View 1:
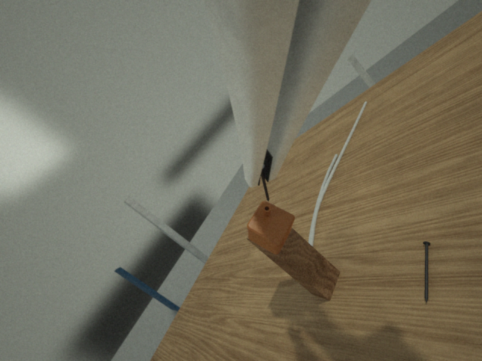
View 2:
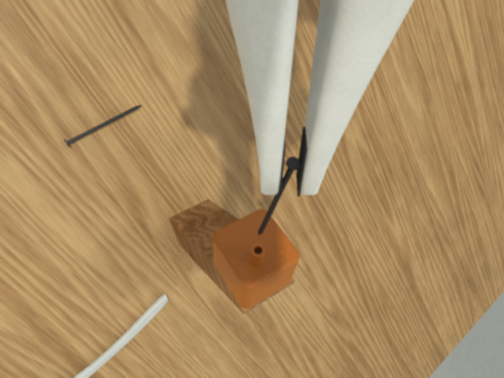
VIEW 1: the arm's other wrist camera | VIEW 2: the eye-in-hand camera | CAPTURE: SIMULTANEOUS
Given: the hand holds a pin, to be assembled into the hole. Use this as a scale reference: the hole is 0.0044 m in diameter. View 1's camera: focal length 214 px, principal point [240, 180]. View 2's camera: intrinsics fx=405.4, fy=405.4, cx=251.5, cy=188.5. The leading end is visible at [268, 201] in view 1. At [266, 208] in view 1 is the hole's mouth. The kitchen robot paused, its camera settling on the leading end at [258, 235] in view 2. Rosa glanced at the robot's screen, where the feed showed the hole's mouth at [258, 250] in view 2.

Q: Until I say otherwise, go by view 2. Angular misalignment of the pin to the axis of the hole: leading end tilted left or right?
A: left
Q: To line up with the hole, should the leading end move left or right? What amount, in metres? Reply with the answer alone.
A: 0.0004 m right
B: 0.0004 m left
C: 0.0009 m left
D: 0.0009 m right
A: D
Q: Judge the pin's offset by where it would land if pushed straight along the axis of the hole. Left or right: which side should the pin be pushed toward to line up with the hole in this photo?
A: right
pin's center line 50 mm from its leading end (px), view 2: [288, 173]
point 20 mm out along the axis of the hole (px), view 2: [261, 230]
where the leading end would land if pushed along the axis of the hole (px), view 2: [256, 249]
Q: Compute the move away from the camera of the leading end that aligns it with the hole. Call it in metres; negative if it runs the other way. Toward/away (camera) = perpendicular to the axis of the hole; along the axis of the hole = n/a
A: -0.0004
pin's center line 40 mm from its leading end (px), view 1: [263, 178]
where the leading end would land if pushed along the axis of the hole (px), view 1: [267, 208]
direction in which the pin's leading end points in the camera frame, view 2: [-0.21, 0.55, 0.81]
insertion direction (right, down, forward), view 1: [0.07, 0.56, 0.83]
